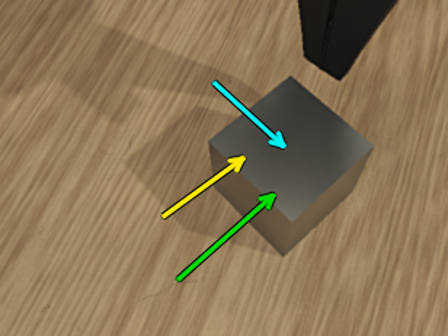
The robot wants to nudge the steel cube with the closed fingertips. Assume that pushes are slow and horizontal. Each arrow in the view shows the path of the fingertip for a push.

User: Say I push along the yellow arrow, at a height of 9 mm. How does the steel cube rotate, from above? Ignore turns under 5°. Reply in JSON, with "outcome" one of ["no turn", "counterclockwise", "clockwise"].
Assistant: {"outcome": "clockwise"}
